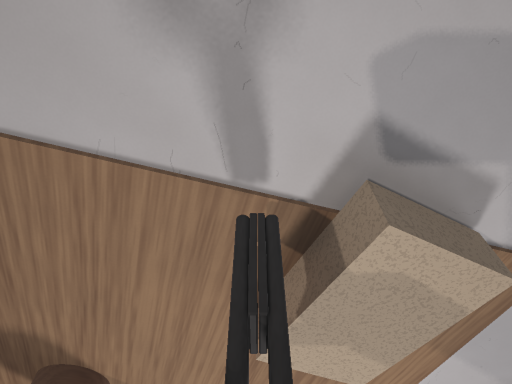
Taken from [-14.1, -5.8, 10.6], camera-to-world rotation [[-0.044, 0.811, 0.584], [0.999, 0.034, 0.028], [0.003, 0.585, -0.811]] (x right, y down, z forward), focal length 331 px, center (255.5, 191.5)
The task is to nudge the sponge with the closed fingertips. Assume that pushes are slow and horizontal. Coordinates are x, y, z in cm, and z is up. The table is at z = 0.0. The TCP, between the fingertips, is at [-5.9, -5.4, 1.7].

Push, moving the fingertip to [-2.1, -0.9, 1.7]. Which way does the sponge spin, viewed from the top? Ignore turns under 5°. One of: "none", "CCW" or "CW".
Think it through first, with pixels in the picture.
The push goes from [257, 232] to [356, 300].
In the picture, it goes mostly right.
The center of mass is at [363, 298]. Projected to the push's height, it's at [365, 306].
The push's line passes through the center of mass.
Pushing right, through the center of mass, slides it with almost no turn.
Answer: none
